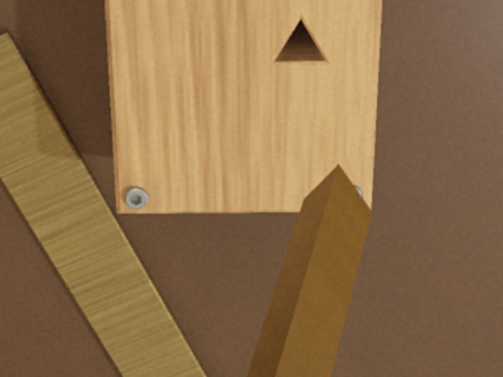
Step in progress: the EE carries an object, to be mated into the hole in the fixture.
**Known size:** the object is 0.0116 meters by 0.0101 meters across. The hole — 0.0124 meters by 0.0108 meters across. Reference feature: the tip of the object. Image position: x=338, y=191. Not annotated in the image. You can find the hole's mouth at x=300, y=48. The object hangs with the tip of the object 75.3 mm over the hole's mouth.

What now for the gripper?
Tilt the object's rear end 23° right and 17° towards the camera, pivoting on its tip. Then guide it straight in.
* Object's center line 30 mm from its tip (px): x=294, y=342
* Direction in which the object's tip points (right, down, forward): [0.31, -0.65, 0.69]
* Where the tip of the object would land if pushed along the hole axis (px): x=300, y=48
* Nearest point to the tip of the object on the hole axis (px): x=337, y=191
